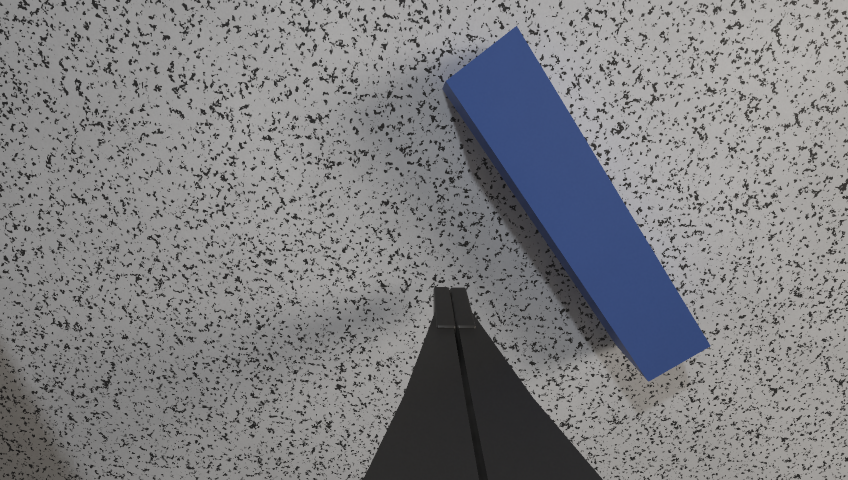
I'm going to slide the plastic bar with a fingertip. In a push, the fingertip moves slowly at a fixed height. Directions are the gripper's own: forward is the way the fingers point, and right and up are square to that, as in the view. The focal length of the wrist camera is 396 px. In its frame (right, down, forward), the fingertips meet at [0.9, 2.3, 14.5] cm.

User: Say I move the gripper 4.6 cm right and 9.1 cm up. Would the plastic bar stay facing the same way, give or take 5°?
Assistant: No
